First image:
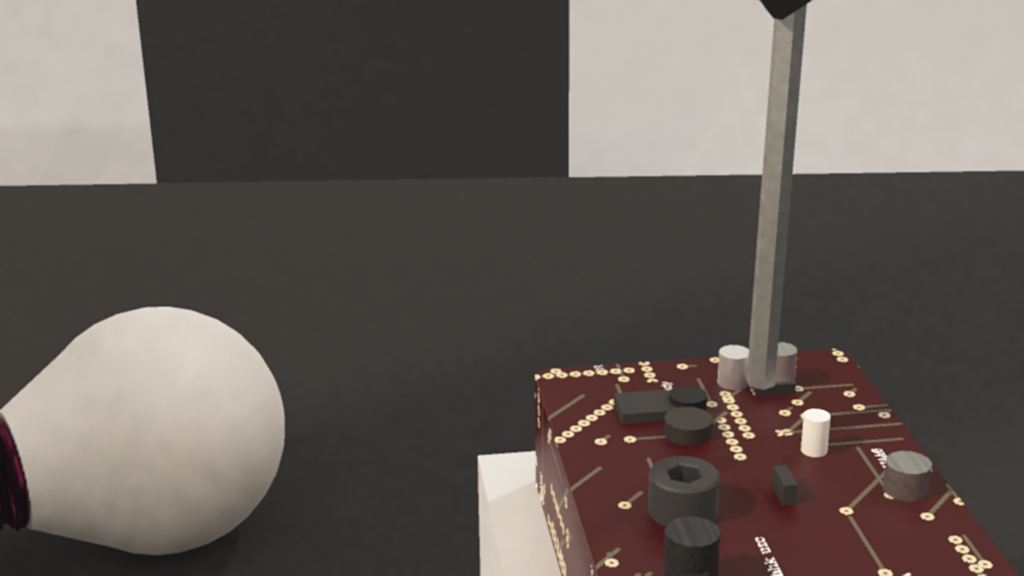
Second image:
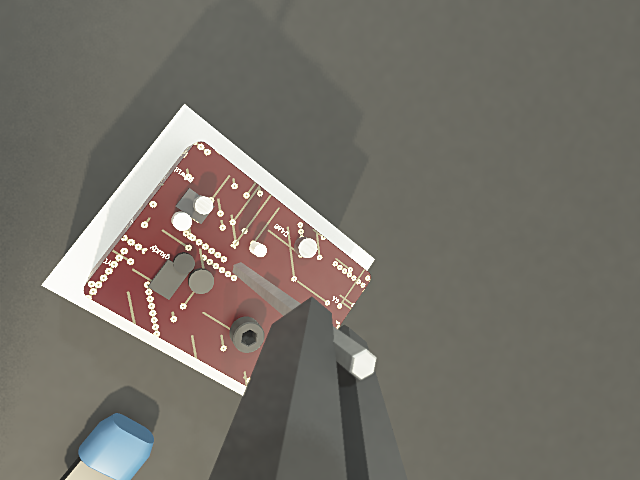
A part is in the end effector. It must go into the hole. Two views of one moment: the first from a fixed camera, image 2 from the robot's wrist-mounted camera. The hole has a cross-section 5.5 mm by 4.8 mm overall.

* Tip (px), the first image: [760, 384]
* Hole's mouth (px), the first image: [684, 472]
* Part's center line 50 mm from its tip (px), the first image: [784, 81]
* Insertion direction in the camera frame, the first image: [0.01, 0.91, 0.40]
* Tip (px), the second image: [239, 269]
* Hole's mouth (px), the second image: [249, 337]
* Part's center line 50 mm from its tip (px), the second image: [294, 311]
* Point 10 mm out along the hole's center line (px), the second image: [257, 348]
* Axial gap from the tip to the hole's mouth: 4.4 mm
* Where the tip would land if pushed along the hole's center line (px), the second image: [236, 266]
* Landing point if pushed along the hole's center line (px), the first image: [758, 408]
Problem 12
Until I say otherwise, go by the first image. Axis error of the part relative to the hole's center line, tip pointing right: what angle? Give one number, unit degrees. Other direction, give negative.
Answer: -1
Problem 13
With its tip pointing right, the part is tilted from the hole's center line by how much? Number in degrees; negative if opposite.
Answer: -1
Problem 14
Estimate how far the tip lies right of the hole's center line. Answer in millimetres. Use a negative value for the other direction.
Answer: 10.9
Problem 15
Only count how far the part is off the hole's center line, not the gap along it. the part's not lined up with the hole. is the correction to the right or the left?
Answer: to the left
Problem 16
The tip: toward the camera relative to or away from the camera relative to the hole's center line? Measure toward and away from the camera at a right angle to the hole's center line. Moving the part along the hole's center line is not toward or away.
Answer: Away
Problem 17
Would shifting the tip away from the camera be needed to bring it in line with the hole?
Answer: No
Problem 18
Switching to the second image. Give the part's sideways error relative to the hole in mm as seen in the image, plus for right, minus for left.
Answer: -3.7 mm
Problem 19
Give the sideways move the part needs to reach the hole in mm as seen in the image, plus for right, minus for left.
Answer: +3.7 mm
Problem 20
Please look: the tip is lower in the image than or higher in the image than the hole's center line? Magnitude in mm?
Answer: Higher, 24.0 mm
